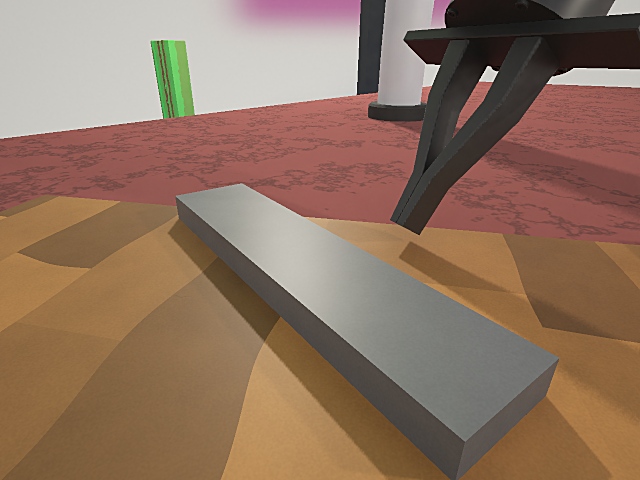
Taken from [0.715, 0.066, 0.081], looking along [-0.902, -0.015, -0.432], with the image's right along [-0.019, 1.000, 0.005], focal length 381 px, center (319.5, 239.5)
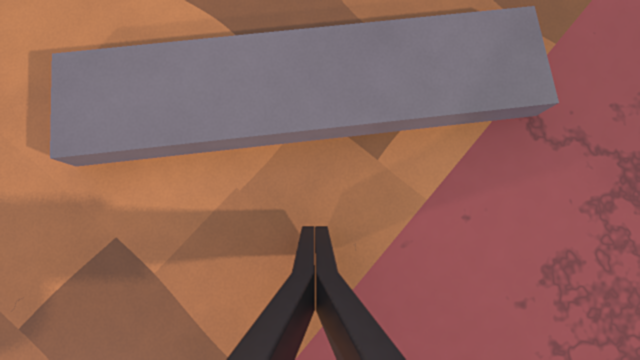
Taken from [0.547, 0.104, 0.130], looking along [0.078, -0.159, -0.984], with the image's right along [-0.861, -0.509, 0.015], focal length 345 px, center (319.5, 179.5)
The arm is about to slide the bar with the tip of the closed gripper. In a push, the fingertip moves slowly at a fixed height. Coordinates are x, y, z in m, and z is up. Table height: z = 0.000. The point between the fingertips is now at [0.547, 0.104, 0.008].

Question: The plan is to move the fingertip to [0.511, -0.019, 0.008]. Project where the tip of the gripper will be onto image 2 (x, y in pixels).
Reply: [550, 19]

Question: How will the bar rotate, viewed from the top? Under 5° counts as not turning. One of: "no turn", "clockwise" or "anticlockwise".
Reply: anticlockwise

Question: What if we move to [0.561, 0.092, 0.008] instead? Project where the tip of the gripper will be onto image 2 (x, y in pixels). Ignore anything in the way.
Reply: [296, 192]

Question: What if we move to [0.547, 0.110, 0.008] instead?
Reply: [306, 258]
